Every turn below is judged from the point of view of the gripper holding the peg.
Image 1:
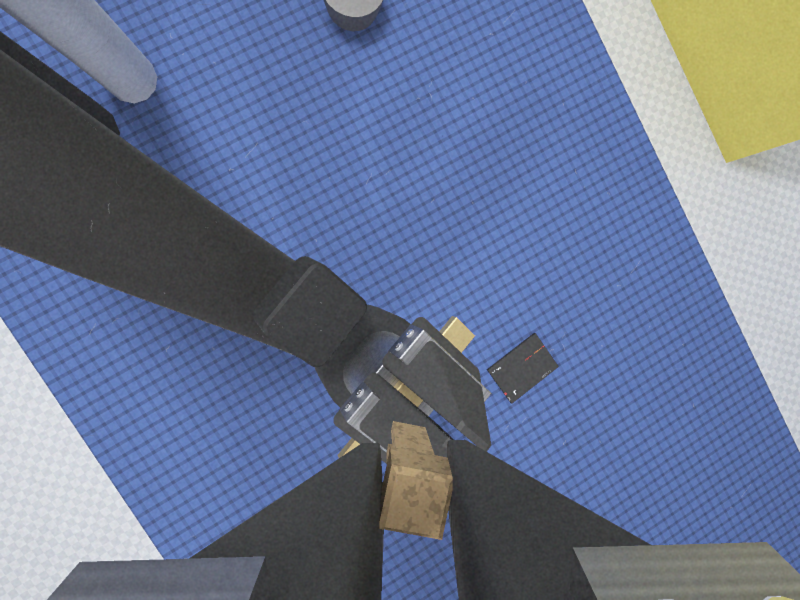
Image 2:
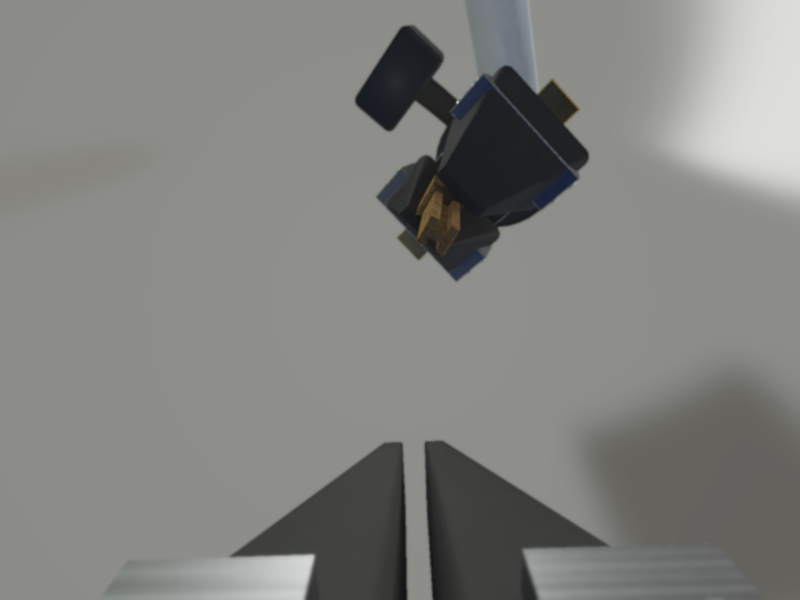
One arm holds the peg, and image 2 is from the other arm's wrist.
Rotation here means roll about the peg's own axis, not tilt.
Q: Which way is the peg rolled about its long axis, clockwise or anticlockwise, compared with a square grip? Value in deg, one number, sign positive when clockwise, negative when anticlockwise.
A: 14
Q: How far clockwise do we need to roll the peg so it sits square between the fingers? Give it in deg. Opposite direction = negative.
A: -14
